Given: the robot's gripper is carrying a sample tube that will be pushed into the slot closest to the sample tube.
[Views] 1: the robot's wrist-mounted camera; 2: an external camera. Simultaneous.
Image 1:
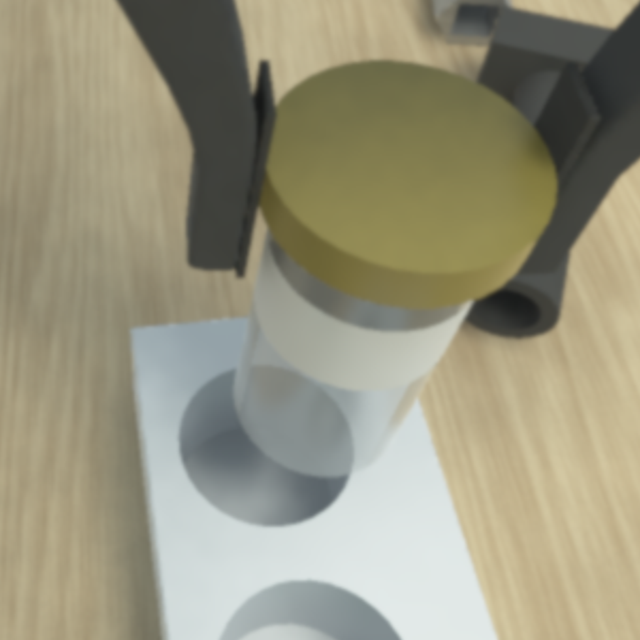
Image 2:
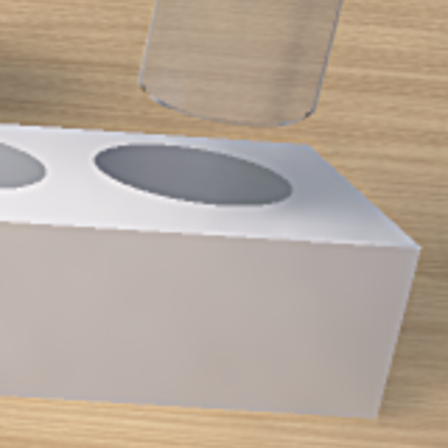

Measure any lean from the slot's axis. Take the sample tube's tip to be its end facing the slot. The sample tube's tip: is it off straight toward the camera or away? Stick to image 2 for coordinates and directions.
Away, by 2°.

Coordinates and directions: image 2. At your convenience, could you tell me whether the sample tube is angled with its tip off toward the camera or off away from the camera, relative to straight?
Away

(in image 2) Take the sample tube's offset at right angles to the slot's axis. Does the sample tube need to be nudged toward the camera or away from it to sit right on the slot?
Away from it

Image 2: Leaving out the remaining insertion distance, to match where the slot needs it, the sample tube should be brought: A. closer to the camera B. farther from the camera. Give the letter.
B

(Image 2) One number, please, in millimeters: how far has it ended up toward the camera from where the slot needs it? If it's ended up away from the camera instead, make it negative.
+5.8 mm

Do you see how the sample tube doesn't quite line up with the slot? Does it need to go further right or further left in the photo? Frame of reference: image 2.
It needs to go further left.

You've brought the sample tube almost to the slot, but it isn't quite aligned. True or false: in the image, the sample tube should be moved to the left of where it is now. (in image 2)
True

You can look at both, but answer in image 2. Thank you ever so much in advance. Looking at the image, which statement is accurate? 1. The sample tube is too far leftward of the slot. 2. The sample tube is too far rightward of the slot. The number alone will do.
2
